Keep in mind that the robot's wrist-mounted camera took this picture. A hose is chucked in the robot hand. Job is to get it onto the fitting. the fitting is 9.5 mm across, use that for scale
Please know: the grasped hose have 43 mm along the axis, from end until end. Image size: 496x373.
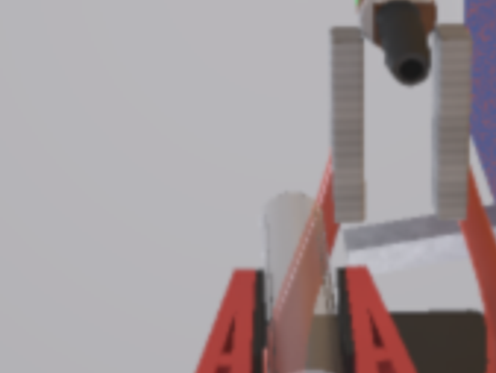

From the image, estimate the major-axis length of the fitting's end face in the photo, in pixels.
39 px
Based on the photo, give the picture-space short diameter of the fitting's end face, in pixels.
33 px
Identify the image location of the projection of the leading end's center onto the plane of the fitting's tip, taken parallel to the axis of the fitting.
(290, 186)
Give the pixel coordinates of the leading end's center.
(291, 216)
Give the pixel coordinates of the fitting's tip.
(411, 69)
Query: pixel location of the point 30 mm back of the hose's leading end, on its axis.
(302, 334)
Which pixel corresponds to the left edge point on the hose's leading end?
(260, 221)
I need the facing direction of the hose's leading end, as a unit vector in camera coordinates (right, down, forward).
[-0.07, -0.40, 0.92]
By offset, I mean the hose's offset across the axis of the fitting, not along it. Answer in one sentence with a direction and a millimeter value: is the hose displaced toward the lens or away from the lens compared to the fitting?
It is displaced 24 mm away from the lens.
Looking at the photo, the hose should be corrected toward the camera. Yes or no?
Yes
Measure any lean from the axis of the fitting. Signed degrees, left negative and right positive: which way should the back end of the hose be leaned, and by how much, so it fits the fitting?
-3°
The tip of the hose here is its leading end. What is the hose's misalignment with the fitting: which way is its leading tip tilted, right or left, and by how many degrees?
Left, 3 degrees
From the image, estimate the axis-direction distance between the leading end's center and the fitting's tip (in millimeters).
9 mm
